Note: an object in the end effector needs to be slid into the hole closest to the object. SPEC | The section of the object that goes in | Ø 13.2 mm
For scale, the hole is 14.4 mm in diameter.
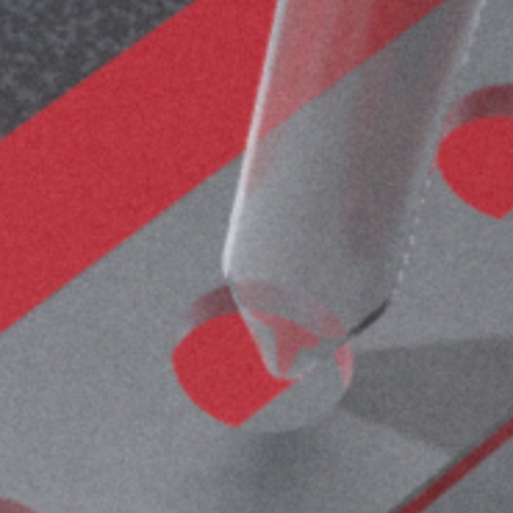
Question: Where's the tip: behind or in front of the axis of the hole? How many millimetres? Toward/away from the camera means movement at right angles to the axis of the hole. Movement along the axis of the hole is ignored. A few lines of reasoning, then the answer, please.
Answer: Tip at (286,362), hole at (262,355)
Gap along the axis ≈ 1.2 mm
Pushed straight in, it lands at (284,371)
Its miss has a component of 10.7 px toward the viewer
Scale that way ≈ 10.5 px/mm
Offset = 10.7 / 10.5 = 1.0 mm
Answer: In front, 1.0 mm
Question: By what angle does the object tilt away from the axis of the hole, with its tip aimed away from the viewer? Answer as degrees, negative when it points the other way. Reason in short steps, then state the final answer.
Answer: If it were straight, the object would be seen about 35° from end-on
It's seen about 38° from end-on
Its back end leans 38 - 35 = 3° away from the viewer, so its tip points toward the viewer
Answer: -3
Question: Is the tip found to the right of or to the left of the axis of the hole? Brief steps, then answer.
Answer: Tip at (286,362), hole at (262,355)
Gap along the axis ≈ 1.2 mm
Pushed straight in, it lands at (284,371)
Its miss has a component of 25.1 px to the right
Scale that way ≈ 12.73 px/mm
Offset = 25.1 / 12.73 = 2.0 mm
Answer: Right
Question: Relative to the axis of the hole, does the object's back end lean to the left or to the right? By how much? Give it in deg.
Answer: Right, 1°
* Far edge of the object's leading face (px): (289,346)
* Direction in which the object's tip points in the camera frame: [-0.06, 0.48, 0.87]
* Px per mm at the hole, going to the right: 12.7
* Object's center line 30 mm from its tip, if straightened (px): (343,116)
